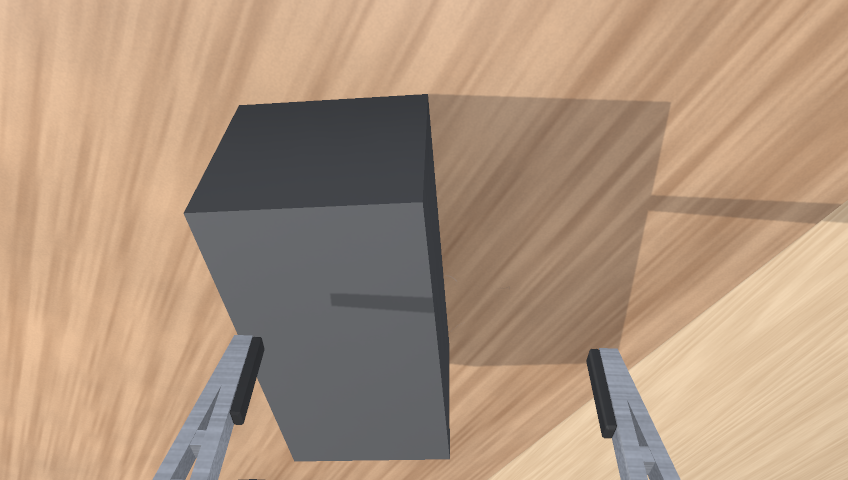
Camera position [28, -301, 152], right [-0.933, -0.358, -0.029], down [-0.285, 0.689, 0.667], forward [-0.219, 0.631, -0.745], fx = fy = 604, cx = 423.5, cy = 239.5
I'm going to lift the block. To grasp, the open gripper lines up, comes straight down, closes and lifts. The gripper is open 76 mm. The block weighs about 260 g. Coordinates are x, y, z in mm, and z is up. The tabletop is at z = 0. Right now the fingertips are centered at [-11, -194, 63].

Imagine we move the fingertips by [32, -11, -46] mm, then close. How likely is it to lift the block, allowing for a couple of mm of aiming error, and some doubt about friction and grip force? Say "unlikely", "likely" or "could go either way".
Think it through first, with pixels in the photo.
Open fingertips: [190, 151] and [474, 160]
Their height above the table: 17 mm
Way in: clear.
The fingers overlap it by 31 mm from their tips.
Width at the pads: 54 mm
Once gripped, the pads press on it about 5° from head-on.
Weight: about 260 g
Center of mass: [353, 298], 48 mm horizontally from the middle of where it's gripped
The pads can hold that.
Answer: likely

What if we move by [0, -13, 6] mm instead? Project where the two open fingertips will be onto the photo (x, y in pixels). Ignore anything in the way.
[269, 328] and [623, 341]

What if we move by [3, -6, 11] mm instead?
[243, 366] and [598, 378]

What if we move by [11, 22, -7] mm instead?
[213, 361] and [503, 372]

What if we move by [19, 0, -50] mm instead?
[236, 187] and [498, 196]
